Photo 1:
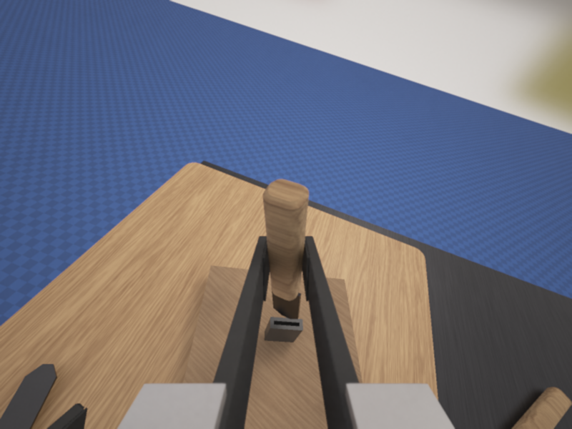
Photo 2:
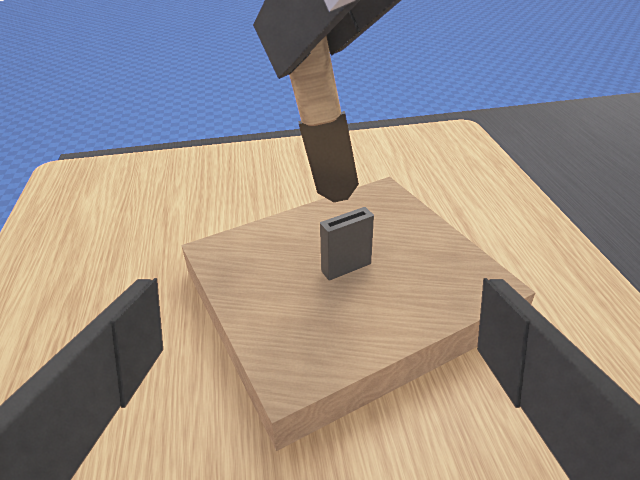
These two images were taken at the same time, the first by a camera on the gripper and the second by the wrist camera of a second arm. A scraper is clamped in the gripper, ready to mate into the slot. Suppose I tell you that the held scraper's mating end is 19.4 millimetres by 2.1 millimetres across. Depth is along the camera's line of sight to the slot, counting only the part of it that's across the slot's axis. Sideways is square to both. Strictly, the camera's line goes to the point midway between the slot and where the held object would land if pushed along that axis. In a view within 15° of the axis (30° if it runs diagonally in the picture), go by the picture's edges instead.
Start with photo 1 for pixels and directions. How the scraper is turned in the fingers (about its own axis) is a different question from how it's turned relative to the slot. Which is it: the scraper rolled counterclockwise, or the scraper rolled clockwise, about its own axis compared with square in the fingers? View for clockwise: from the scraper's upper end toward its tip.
clockwise
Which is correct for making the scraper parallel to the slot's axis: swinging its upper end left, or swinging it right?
right
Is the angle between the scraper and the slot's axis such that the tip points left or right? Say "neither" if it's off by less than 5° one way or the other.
right
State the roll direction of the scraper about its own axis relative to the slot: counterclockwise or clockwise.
clockwise
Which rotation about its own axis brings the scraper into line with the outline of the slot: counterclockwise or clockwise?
counterclockwise
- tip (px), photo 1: [285, 316]
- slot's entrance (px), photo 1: [286, 323]
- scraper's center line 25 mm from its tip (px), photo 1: [285, 302]
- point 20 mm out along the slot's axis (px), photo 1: [292, 313]
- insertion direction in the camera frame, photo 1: [-0.20, 0.66, 0.72]
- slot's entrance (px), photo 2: [347, 218]
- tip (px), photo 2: [340, 200]
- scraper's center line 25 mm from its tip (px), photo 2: [330, 157]
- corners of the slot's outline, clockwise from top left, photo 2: [327, 223], [363, 210], [366, 214], [330, 226]
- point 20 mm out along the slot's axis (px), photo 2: [347, 183]
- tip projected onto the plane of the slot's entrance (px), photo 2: [340, 219]
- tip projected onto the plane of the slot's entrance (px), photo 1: [283, 321]
